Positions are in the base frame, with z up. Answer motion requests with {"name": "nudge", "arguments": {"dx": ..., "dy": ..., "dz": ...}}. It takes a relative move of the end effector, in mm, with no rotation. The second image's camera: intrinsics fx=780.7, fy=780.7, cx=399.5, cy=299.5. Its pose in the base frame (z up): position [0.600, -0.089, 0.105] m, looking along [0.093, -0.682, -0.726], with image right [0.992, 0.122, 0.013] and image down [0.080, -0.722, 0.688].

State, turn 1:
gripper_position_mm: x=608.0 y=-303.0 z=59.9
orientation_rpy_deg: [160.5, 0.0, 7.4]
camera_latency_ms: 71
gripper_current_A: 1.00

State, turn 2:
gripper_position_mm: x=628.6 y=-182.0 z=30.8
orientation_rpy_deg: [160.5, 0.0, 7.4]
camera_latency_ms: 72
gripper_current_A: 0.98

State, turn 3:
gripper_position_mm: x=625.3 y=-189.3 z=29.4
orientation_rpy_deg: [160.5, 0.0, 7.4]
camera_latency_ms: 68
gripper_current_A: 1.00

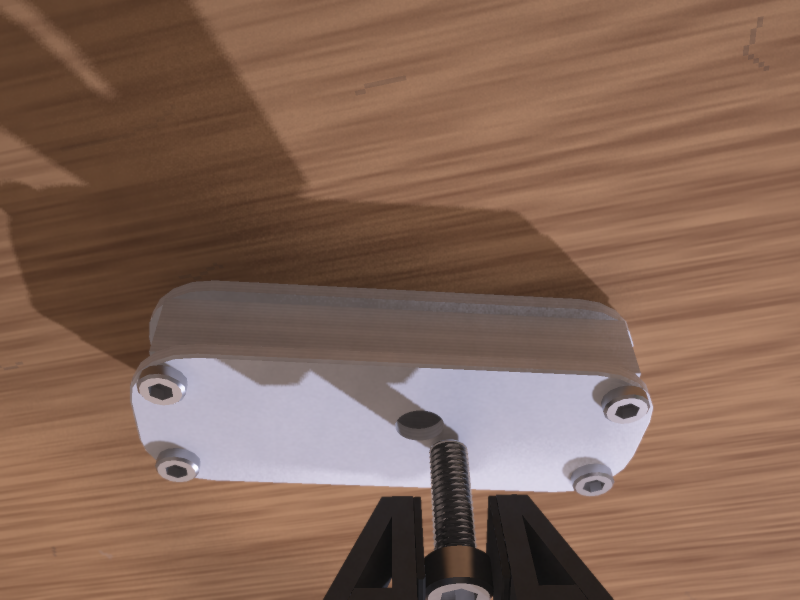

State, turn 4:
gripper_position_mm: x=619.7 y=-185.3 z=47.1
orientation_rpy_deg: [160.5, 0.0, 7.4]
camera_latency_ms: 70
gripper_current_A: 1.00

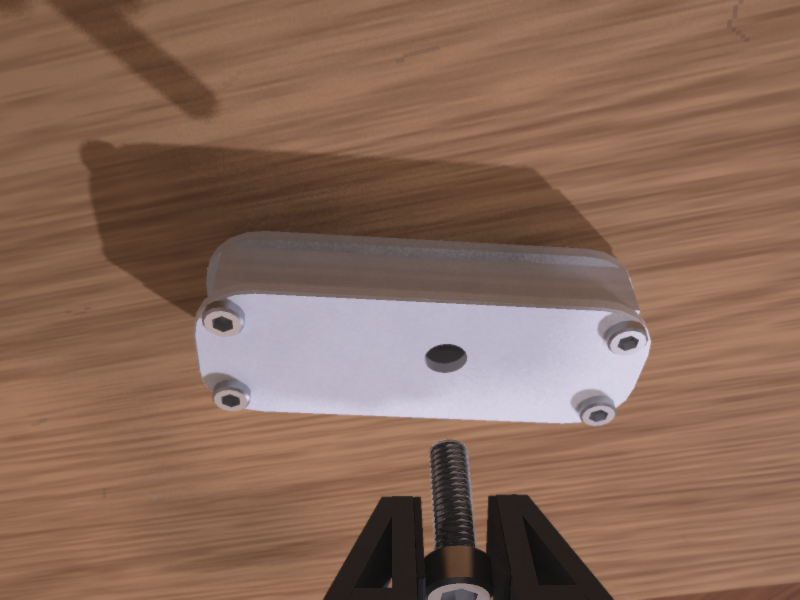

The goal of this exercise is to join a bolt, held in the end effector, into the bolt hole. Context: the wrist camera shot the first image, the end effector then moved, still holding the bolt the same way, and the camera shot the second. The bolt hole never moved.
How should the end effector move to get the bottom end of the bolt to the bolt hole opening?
{"name": "nudge", "arguments": {"dx": 0.7, "dy": 0.1, "dz": -18.8}}

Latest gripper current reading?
1.00 A

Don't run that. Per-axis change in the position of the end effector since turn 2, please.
x=-8.9 y=-3.3 z=16.3

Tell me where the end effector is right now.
x=619.7 y=-185.3 z=47.1
